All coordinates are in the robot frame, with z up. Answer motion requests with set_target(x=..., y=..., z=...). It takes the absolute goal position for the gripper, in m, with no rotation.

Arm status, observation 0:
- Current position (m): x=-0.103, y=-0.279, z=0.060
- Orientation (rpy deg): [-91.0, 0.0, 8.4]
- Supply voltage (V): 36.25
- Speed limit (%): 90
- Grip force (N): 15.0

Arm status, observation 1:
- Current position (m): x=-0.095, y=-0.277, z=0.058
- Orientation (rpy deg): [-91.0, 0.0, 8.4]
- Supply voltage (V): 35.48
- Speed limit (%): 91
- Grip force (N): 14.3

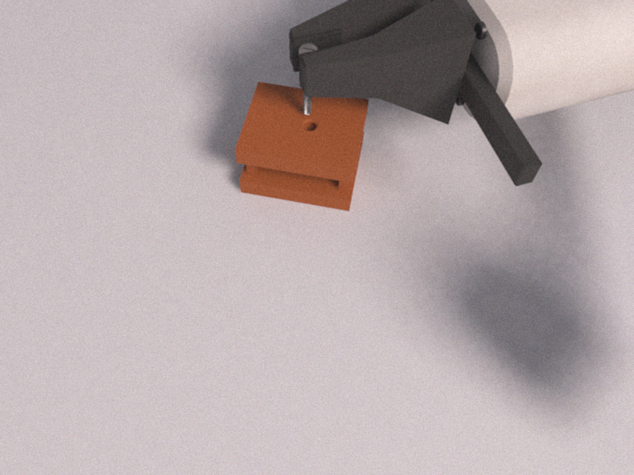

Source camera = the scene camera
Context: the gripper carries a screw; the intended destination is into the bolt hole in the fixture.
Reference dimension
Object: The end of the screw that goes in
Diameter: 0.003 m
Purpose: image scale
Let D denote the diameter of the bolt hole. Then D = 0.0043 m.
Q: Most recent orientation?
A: [-91.0, 0.0, 8.4]

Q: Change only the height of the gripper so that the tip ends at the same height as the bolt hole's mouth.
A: set_target(x=-0.095, y=-0.277, z=0.057)

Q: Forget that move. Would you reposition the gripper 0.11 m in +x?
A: set_target(x=0.015, y=-0.277, z=0.058)
